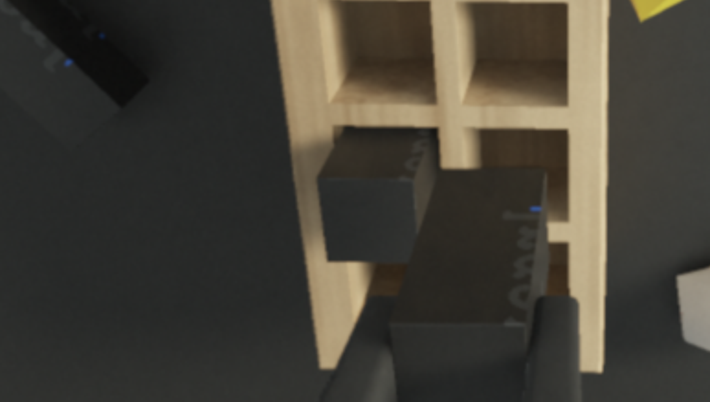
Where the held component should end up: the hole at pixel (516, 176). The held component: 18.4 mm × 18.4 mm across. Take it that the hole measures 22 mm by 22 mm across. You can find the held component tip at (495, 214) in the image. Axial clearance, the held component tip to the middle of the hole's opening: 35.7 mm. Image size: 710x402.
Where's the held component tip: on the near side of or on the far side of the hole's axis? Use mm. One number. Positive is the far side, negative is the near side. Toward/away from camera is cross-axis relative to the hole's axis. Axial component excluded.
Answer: -9.5
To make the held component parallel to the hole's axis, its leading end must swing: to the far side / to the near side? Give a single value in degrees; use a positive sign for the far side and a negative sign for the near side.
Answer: 0
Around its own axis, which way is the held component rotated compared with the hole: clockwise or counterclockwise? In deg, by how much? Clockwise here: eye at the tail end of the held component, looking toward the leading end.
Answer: Counterclockwise, 1 deg
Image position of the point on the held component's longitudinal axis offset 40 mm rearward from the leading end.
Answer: (469, 343)
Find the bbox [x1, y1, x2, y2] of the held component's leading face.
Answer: [439, 167, 549, 259]
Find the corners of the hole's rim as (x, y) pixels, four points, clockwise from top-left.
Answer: (461, 126), (569, 128), (569, 222), (466, 221)
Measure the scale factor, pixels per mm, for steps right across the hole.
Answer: 4.8
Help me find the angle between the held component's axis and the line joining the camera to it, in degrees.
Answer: 29 deg
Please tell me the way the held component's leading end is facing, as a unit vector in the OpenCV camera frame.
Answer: [-0.01, -0.46, 0.89]
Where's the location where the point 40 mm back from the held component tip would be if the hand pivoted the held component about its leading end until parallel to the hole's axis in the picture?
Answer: (467, 343)
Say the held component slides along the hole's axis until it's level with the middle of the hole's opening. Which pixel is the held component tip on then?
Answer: (513, 133)
